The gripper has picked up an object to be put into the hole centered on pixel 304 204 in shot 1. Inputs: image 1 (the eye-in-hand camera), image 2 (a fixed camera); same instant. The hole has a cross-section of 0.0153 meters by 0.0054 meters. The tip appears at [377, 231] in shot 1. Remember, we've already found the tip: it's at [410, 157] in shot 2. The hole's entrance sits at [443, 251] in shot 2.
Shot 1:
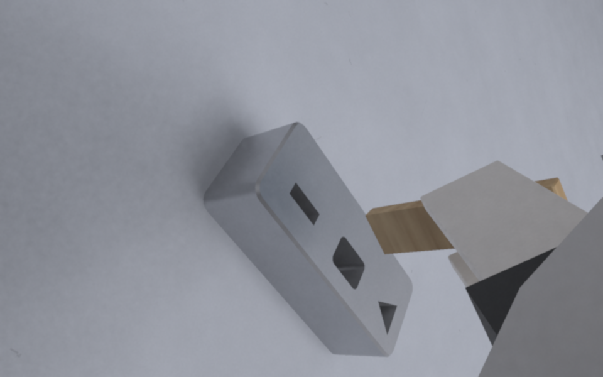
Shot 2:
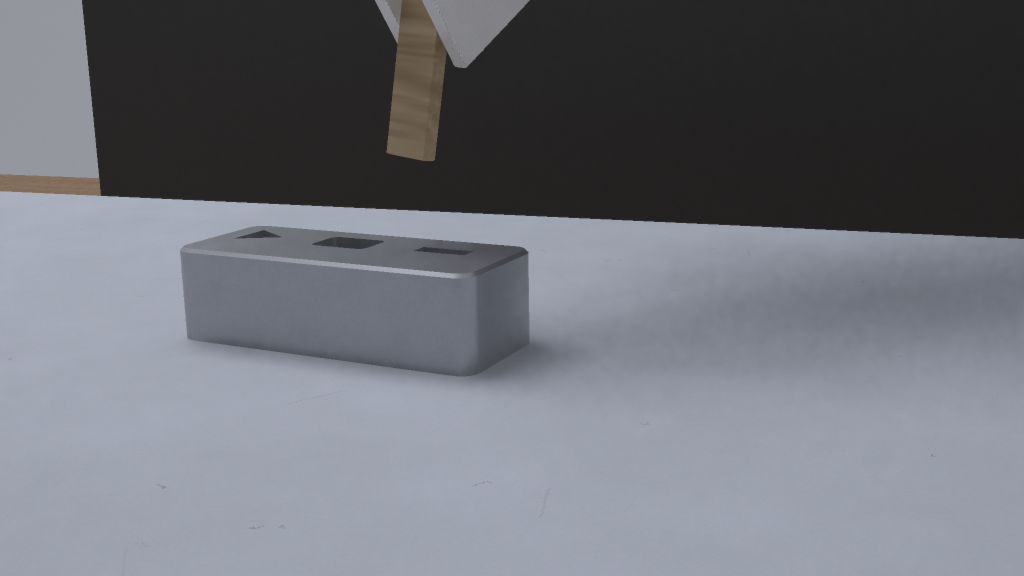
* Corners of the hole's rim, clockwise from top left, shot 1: [295, 182], [319, 214], [313, 225], [289, 193]
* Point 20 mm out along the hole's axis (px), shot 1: [353, 195]
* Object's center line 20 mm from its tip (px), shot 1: [431, 224]
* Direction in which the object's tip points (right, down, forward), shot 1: [-0.65, 0.14, 0.75]
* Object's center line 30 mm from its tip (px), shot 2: [422, 43]
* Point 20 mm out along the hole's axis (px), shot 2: [441, 175]
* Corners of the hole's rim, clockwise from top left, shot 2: [413, 250], [423, 247], [474, 251], [464, 255]
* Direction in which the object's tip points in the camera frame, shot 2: [-0.12, 0.98, 0.18]
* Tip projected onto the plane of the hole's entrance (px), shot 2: [413, 244]
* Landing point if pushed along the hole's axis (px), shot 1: [318, 239]

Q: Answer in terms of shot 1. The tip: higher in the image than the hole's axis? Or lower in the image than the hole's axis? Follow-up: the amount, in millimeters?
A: Lower, 12.3 mm

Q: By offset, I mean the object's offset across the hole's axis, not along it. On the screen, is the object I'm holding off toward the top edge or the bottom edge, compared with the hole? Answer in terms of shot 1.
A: bottom

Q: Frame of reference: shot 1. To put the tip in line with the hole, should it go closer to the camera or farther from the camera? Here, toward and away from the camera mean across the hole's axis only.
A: Closer

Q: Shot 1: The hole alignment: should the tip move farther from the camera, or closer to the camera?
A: Closer

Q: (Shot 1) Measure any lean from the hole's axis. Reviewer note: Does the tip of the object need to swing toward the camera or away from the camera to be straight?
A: The tip needs to swing 8° toward the camera.

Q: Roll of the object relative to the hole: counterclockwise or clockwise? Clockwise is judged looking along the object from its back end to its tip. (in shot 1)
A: Clockwise

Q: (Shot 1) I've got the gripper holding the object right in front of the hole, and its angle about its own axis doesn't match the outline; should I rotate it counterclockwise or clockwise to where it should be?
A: Rotate it 16° counterclockwise.
